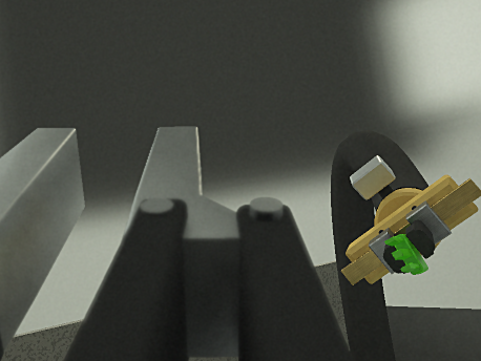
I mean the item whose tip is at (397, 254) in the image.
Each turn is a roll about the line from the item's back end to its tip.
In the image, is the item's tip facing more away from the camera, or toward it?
toward
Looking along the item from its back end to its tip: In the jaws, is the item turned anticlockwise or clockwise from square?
anticlockwise
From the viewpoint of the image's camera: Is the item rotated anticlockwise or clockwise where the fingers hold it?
clockwise
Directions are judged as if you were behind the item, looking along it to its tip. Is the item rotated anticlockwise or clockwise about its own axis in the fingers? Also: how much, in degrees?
7° anticlockwise
